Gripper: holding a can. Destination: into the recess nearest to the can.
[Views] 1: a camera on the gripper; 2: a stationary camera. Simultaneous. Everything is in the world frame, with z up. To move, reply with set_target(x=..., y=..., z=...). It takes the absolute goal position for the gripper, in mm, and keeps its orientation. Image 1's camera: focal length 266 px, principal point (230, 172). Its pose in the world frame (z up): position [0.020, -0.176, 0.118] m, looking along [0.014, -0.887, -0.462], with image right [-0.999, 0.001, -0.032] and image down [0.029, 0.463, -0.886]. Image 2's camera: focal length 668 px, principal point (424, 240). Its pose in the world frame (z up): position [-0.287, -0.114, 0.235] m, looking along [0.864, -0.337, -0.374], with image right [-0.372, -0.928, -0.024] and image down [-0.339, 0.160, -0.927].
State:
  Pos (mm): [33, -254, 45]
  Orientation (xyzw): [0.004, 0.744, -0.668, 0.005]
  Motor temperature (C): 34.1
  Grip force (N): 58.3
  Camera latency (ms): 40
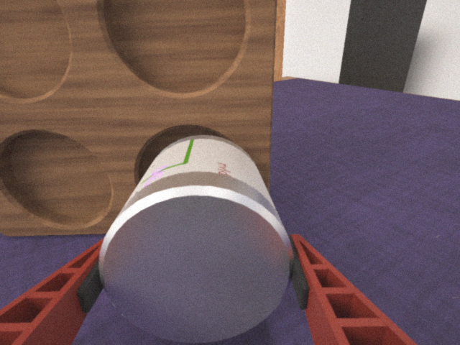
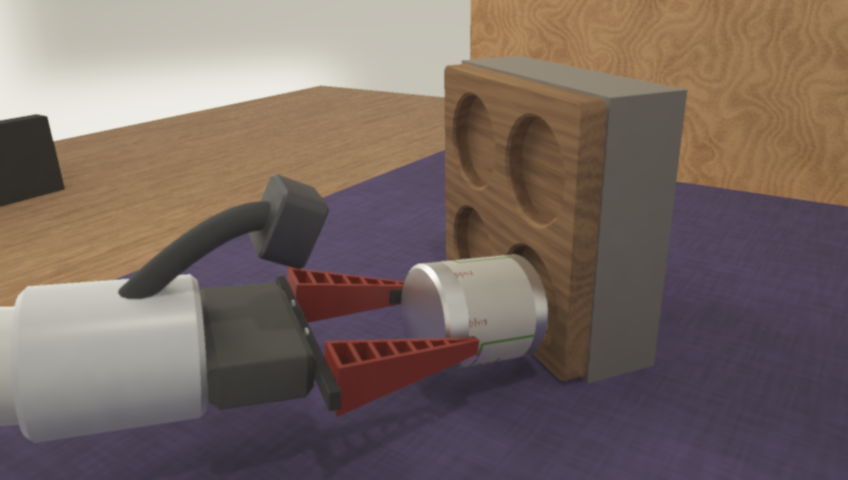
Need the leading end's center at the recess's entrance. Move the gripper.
set_target(x=41, y=-264, z=45)
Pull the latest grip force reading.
58.3 N
